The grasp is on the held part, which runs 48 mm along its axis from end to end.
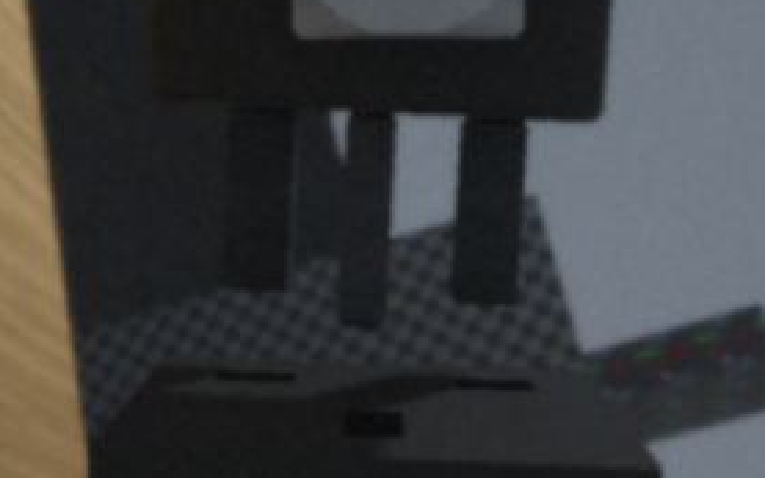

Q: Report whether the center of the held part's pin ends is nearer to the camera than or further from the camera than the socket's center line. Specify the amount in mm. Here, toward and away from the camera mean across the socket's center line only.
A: 9.0 mm further
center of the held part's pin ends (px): (365, 309)
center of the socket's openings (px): (374, 403)
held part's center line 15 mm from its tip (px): (374, 142)
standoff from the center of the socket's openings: 6.7 mm
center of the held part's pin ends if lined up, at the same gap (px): (377, 326)
